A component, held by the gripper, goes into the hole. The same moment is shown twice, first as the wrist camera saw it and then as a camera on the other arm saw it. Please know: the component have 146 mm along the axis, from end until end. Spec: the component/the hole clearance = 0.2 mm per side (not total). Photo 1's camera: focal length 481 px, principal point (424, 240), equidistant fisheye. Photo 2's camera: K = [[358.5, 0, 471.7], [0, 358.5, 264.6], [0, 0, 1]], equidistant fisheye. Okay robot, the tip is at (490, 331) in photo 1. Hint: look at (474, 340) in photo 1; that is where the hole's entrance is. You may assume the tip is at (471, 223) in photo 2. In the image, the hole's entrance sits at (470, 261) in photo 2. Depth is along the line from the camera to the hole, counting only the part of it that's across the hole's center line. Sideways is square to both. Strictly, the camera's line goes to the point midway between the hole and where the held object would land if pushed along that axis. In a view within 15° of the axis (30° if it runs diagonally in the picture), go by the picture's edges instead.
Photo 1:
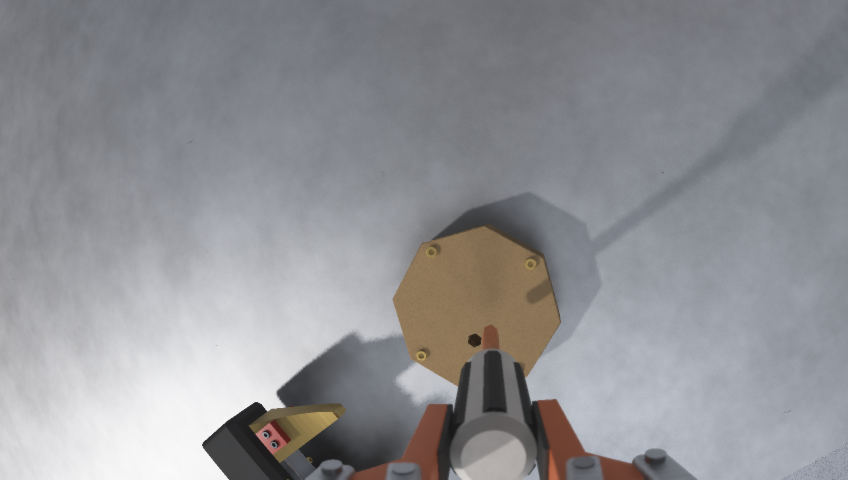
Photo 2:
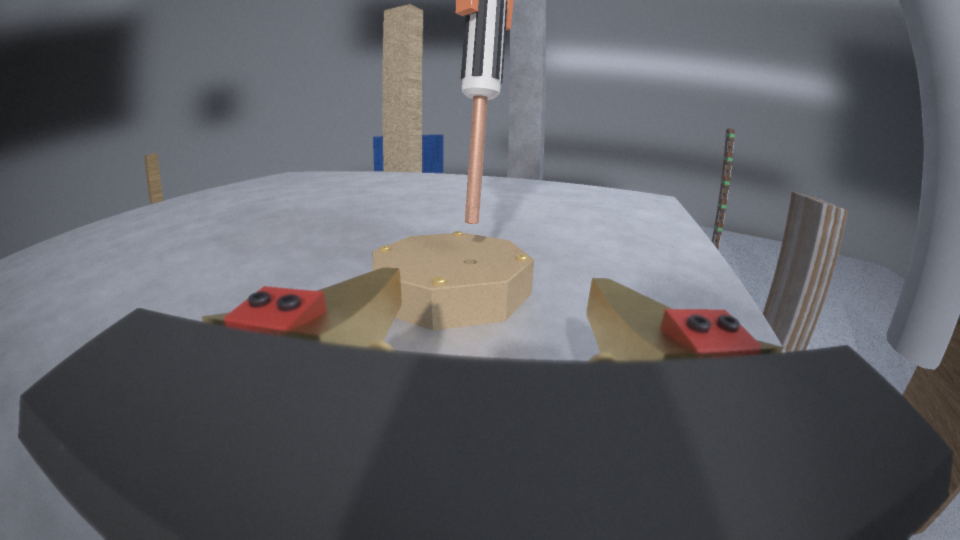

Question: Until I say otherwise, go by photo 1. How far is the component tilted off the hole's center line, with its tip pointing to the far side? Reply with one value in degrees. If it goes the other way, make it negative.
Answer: 5
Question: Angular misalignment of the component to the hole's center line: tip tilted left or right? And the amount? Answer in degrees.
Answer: Left, 5°
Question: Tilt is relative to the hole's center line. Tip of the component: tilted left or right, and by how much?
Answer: Left by 5°
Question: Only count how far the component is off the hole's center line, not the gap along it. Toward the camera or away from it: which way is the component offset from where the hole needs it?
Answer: Toward
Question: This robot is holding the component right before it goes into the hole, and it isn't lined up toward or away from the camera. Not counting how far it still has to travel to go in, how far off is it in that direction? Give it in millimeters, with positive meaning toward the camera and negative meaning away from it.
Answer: +14 mm
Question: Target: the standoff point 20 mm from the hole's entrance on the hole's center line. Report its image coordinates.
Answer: (469, 350)
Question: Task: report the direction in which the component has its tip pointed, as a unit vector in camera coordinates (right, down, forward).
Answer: [0.13, -0.03, 0.99]
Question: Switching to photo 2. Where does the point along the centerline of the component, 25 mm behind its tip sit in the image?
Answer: (474, 180)
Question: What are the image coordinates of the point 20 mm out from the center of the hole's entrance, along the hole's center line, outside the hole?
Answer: (470, 227)
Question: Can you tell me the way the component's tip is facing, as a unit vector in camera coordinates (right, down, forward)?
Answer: [-0.07, 0.97, 0.25]
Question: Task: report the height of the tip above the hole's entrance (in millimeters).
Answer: 19 mm
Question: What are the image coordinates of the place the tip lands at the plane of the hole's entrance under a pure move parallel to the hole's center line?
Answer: (471, 253)
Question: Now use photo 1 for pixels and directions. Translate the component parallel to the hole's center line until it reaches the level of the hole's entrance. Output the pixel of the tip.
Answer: (493, 323)
